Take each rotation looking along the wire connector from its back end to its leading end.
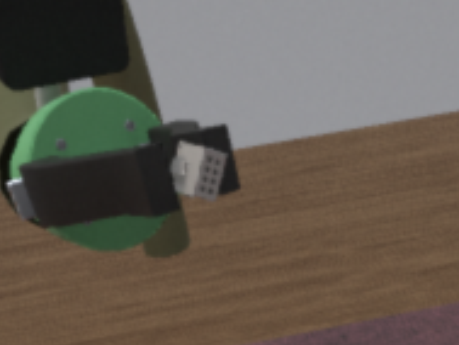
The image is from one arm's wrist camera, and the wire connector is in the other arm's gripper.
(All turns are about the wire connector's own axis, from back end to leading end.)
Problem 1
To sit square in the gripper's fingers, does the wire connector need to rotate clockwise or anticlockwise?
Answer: clockwise
